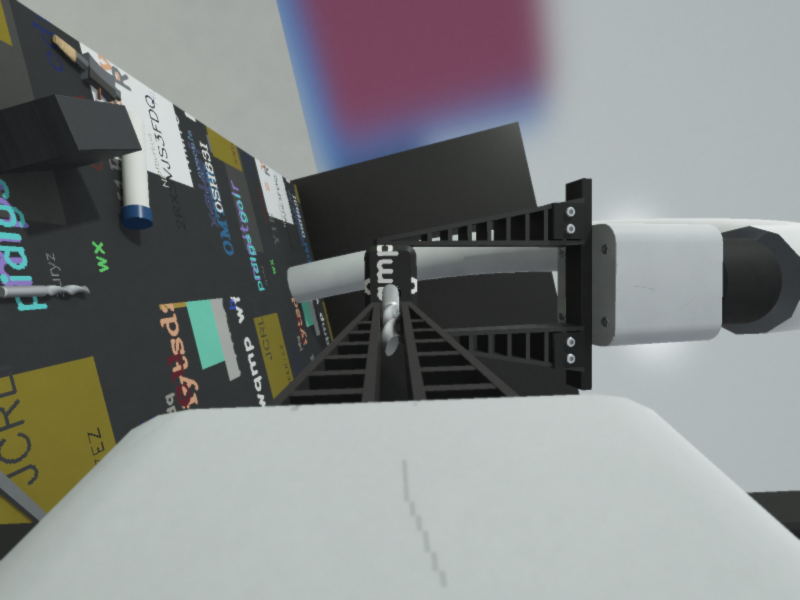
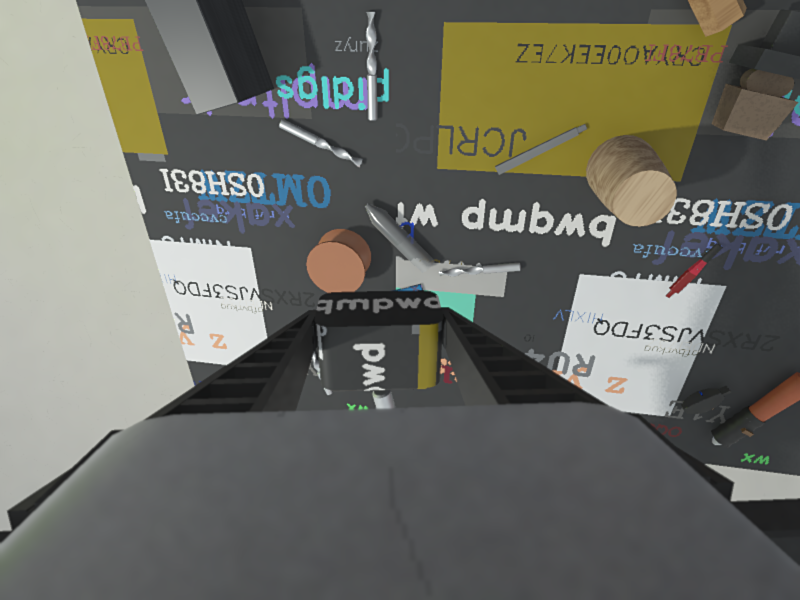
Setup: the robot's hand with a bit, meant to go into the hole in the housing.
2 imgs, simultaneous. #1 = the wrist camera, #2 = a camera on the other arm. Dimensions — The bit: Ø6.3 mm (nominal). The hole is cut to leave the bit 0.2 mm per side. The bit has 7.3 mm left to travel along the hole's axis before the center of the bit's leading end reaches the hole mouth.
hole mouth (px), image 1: (393, 293)
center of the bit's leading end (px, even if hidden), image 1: (390, 291)
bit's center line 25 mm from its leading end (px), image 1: (390, 309)
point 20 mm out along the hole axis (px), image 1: (392, 295)
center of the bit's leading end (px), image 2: (381, 390)
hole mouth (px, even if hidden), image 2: (384, 375)
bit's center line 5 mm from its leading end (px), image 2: (384, 402)
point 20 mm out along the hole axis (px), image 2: (384, 421)
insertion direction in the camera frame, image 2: [0.00, -0.88, -0.47]
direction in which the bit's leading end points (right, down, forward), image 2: [-0.21, -0.87, -0.45]
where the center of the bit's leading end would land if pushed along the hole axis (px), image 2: (380, 373)
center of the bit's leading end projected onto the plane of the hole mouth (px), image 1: (390, 291)
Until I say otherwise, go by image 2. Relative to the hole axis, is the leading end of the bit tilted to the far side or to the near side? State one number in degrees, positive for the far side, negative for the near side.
1
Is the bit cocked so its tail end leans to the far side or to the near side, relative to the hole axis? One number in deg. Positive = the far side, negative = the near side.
-1
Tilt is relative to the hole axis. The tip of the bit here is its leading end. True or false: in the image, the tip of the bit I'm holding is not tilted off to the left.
False
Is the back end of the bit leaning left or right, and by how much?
Right, 12°
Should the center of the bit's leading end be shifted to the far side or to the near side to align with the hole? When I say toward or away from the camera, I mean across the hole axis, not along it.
near side
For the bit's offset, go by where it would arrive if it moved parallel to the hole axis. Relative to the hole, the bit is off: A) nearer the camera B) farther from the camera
B
